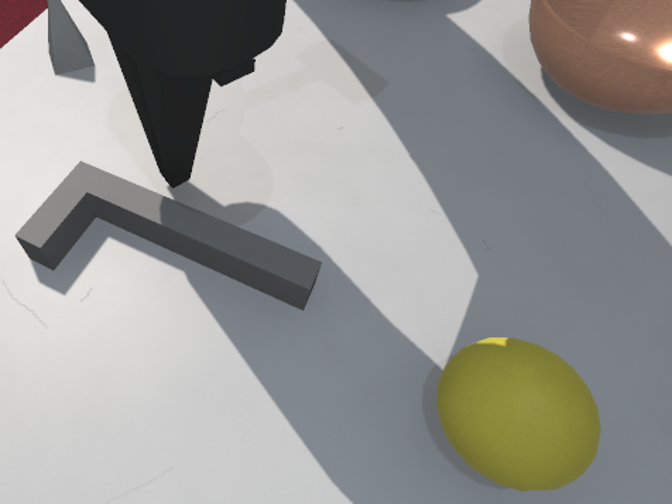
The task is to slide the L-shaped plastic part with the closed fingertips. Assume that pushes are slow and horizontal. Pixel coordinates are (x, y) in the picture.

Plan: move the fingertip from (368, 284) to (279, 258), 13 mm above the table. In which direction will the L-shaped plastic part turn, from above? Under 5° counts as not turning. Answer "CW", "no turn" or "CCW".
no turn
